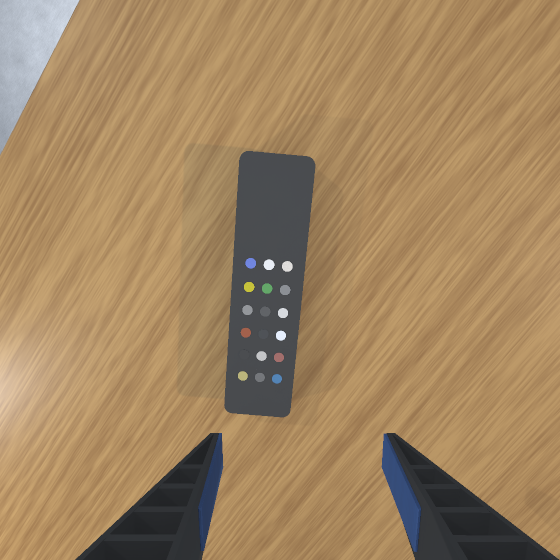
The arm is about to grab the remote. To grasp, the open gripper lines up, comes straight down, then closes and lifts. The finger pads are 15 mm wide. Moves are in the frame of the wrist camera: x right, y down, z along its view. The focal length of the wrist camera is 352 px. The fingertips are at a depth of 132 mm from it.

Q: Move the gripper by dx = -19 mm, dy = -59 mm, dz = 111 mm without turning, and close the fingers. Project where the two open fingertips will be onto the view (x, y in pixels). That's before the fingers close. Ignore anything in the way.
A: (221, 286) and (308, 286)

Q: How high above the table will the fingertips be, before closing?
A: 10 mm

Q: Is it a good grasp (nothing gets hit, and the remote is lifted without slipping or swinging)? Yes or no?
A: Yes

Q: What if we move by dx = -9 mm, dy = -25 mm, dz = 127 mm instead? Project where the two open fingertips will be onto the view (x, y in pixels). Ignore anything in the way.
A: (238, 332) and (319, 332)

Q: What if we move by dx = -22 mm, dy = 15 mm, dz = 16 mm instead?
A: (177, 467) and (319, 467)

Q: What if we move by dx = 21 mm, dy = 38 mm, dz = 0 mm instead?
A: (279, 551) and (439, 551)
